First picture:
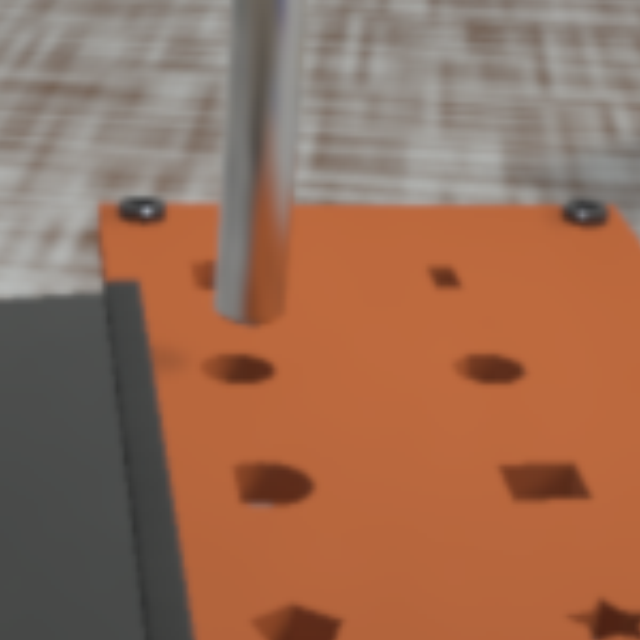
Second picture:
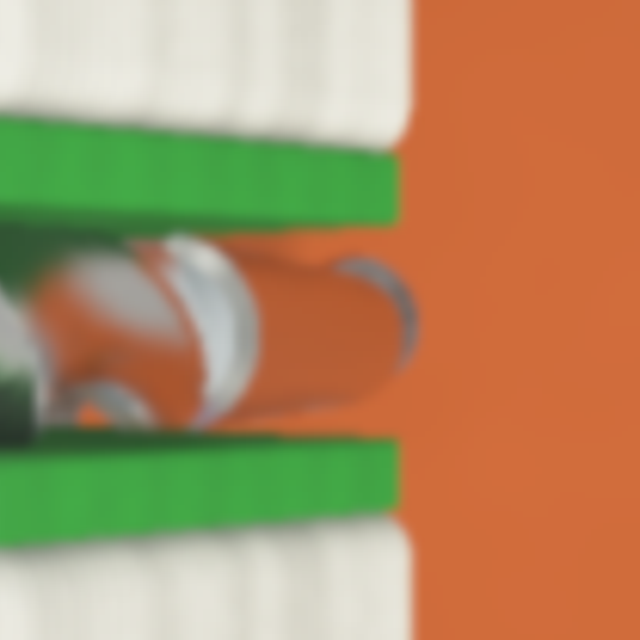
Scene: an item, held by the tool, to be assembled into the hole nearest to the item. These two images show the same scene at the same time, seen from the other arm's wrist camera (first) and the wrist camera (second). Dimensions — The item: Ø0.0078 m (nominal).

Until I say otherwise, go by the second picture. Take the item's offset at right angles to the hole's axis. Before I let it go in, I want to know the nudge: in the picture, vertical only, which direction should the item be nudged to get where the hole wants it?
Up
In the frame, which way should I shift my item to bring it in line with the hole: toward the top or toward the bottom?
top
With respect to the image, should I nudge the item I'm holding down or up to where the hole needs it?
up
